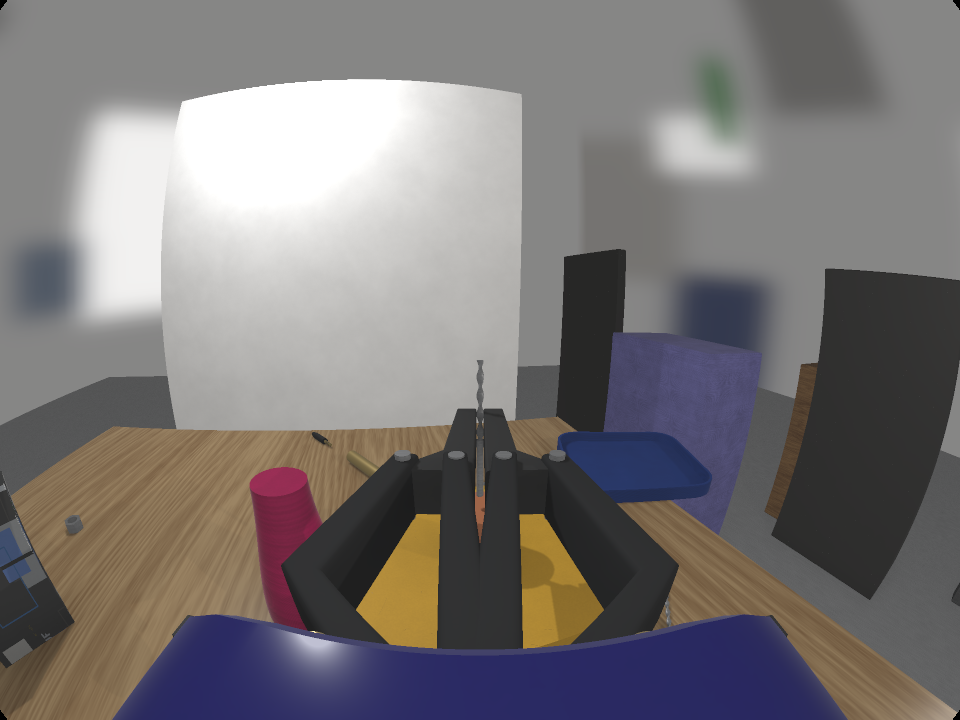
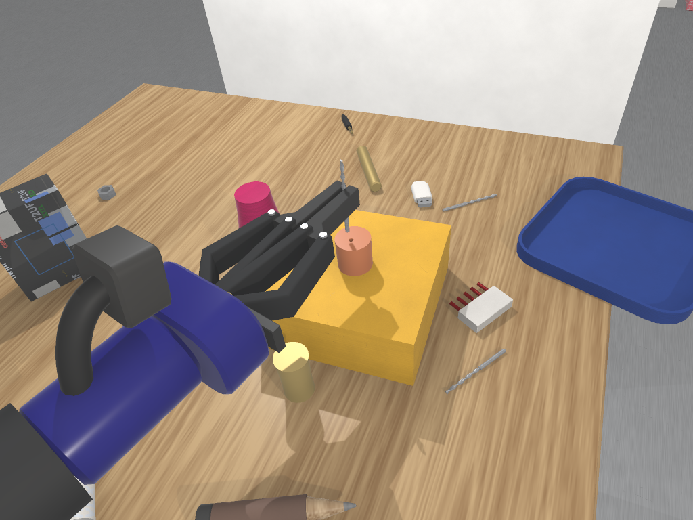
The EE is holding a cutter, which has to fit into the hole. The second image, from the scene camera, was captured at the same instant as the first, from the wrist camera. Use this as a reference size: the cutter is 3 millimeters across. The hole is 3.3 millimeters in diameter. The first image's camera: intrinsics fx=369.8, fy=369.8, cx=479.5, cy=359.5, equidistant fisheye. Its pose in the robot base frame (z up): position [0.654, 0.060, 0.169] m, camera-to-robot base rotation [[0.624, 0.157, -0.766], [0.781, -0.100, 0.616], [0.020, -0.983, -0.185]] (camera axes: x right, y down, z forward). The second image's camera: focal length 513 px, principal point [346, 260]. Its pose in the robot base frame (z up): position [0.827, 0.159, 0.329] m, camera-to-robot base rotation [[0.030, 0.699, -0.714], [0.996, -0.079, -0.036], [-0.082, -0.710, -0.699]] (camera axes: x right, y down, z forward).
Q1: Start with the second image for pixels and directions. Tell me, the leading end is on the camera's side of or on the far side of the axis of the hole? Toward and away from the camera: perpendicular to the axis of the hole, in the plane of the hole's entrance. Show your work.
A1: The second image: leading end at [347, 231], hole at [351, 239]
The first image: leading end at [479, 495], hole at [484, 509]
Let g be the gap along the axis, d the offset away from the second image's camera, and s the offset to the right in the second image
s ≈ -1.9 mm
In the second image it looks 6.4 mm out along the axis: 0.74 g + 0.67 d = 6.4
In the first image it looks -2.4 mm across the axis (right is positive): -0.67 d + 0.74 s = -2.4
Solving: g = 7.3 mm, d = 1.5 mm
=> far side
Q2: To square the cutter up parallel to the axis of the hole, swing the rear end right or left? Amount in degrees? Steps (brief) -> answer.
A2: Leading end at [347, 231]
50 mm back along its center line: [342, 172]
If it were straight, that would be at [341, 174]
The difference has a component of 1.1 px right
At about 1.52 px/mm, that's 1.1 / 1.52 = 0.7 mm
Its rear end leans asin(0.7 / 50) = 1° that way, so its leading end points left
=> 1° left
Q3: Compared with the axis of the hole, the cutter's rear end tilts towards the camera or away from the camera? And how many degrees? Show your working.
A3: If it were straight, the cutter would be seen about 49° from end-on
It's seen about 51° from end-on
Its rear end leans 51 - 49 = 2° away from the camera, so its leading end points towards the camera
=> 2° away
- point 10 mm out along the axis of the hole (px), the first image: [485, 490]
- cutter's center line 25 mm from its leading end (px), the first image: [480, 442]
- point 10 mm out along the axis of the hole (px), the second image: [349, 229]
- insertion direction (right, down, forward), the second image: [0.08, 0.71, 0.70]
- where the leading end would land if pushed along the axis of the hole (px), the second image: [348, 238]
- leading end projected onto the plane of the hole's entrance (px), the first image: [479, 509]
